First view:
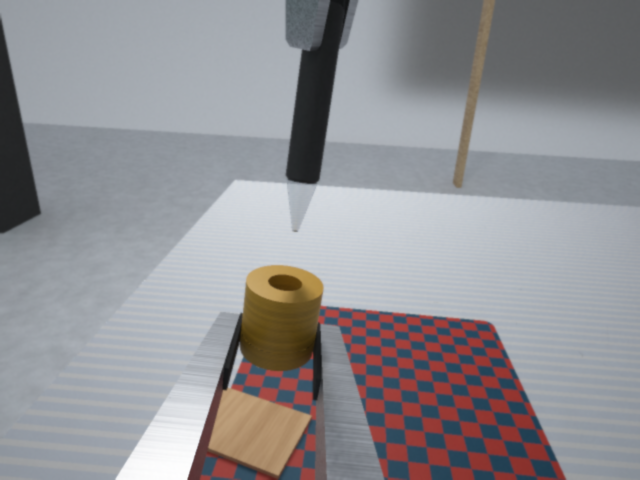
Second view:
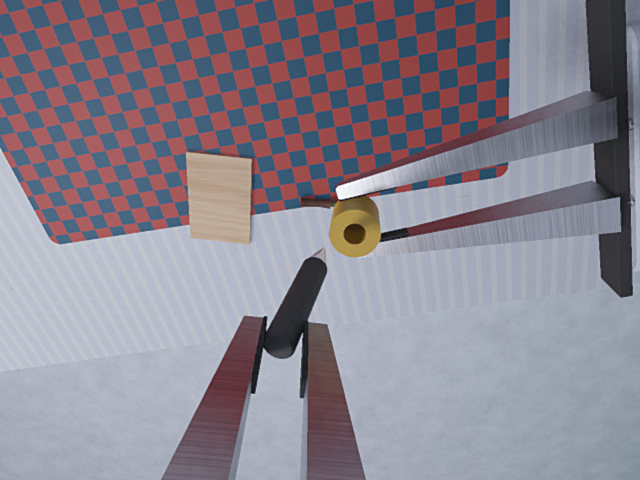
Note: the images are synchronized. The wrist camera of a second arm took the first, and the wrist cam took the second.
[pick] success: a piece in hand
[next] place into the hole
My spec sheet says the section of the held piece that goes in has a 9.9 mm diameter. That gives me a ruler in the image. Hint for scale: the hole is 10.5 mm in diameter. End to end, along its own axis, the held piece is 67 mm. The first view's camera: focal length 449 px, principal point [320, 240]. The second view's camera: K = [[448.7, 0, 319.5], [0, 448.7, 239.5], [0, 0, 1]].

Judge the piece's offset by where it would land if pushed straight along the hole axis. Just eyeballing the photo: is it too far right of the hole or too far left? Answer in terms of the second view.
It's too far left.
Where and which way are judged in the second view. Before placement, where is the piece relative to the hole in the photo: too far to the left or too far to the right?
It's too far to the left.
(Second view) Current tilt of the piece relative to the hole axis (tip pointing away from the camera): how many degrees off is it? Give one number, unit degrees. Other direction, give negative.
-2.6
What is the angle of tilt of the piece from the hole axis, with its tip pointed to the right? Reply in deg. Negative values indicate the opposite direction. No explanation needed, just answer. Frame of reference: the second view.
7.0
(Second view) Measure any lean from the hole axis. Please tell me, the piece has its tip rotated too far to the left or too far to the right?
Too far to the right.
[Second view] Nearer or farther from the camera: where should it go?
nearer
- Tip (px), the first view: [295, 231]
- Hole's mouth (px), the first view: [285, 282]
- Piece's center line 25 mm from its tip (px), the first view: [305, 152]
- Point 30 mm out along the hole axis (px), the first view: [298, 187]
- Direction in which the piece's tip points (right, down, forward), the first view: [-0.15, 0.96, 0.25]
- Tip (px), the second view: [323, 249]
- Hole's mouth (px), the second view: [354, 234]
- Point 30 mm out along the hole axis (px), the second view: [353, 263]
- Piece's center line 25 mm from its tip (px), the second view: [310, 278]
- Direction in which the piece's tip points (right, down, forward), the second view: [0.22, -0.43, 0.88]
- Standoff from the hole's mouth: 12 mm
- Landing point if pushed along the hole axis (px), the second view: [325, 239]
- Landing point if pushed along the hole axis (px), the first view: [290, 263]
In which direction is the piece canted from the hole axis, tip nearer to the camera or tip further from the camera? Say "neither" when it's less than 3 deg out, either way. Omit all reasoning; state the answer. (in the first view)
Nearer
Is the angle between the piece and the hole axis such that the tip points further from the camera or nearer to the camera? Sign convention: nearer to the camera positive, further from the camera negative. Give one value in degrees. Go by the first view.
7.5
